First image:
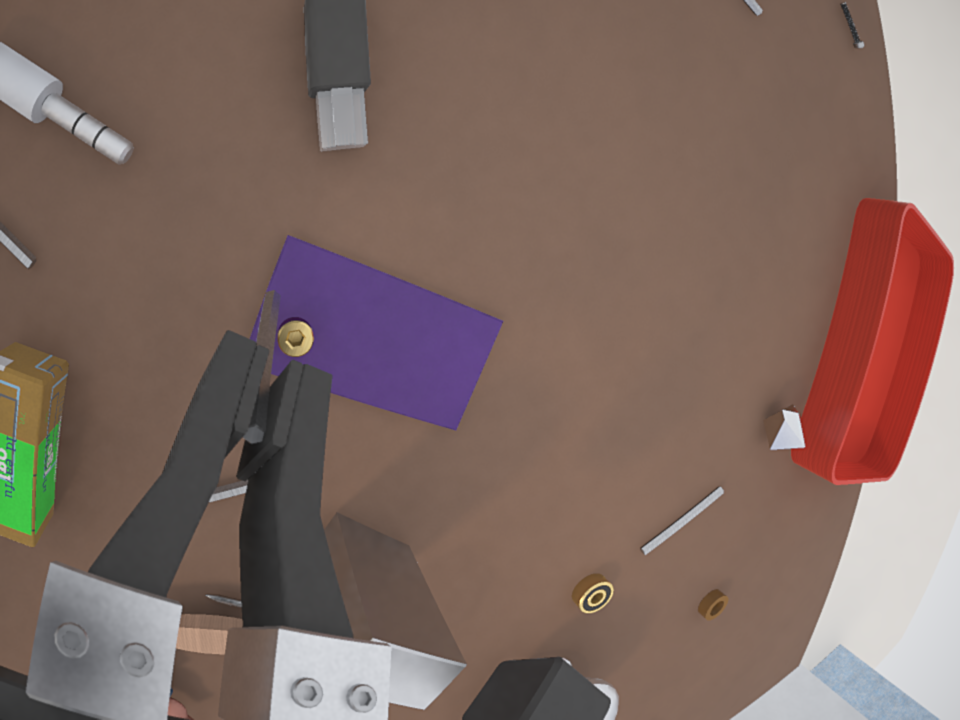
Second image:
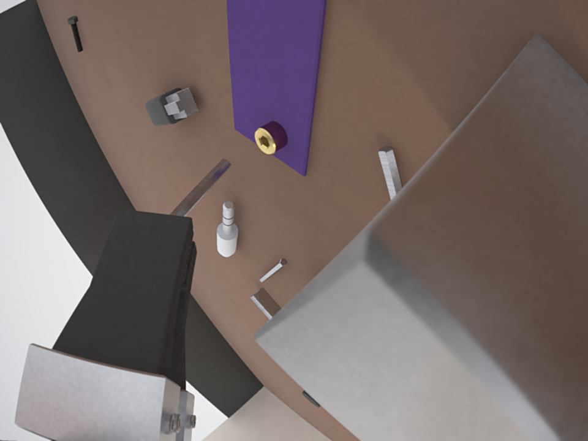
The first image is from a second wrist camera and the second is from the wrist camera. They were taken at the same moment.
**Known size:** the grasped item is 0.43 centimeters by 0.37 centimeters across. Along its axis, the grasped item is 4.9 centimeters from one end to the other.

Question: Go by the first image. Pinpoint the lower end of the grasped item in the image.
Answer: (272, 297)
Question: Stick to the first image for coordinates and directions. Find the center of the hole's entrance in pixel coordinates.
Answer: (295, 339)
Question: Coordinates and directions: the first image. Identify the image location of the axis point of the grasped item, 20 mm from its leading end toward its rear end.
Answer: (265, 340)
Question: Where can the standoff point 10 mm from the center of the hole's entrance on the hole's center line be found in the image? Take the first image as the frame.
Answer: (297, 349)
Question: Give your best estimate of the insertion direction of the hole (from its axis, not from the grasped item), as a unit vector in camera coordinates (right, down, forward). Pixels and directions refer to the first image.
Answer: [-0.36, -0.26, 0.90]
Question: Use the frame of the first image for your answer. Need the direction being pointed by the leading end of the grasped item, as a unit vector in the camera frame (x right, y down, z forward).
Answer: [-0.26, -0.53, 0.81]
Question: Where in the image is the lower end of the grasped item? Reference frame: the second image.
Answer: (226, 162)
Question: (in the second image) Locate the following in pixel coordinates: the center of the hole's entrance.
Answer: (264, 142)
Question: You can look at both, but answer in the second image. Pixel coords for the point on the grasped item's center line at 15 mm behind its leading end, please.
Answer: (200, 190)
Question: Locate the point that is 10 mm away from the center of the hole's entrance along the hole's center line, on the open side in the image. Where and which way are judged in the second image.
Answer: (240, 156)
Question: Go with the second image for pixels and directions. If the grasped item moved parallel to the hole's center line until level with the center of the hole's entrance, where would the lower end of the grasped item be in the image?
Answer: (245, 151)
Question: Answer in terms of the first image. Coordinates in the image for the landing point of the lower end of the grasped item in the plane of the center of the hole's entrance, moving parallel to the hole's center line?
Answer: (272, 291)
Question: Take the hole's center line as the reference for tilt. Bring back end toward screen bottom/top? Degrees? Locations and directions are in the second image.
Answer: Toward screen top, 11.3°
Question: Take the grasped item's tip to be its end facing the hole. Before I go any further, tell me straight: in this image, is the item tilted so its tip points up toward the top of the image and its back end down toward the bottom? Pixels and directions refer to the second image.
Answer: Yes
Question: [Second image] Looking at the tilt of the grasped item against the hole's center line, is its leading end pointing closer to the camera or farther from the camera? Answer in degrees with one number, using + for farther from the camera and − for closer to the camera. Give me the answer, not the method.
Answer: 13.3
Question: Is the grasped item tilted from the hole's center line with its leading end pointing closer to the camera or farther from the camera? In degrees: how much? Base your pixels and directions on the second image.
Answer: 13.3 degrees farther
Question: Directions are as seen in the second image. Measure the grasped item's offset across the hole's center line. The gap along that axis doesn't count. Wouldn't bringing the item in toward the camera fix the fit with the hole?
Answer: Yes
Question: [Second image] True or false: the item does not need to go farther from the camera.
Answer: True
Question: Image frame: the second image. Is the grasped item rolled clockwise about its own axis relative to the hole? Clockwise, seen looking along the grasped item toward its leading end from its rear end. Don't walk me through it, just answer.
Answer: no
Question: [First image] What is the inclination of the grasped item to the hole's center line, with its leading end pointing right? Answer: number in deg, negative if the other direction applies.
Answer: 5.2
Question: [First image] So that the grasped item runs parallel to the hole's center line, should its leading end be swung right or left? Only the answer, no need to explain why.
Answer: left
